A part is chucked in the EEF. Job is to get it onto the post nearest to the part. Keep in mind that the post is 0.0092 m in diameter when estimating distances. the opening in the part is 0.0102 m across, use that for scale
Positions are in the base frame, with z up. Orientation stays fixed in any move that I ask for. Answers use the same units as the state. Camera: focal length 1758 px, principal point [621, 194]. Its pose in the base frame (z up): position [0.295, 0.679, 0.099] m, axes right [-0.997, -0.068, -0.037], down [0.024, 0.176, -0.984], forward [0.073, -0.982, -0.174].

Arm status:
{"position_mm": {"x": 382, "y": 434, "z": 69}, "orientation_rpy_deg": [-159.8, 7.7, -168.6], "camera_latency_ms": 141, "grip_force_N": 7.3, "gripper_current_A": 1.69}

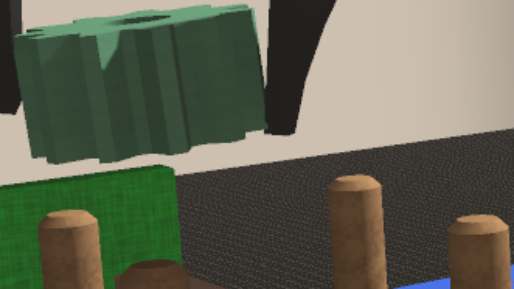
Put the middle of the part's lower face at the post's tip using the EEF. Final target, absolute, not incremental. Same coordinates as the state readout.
{"x": 378, "y": 449, "z": 54}
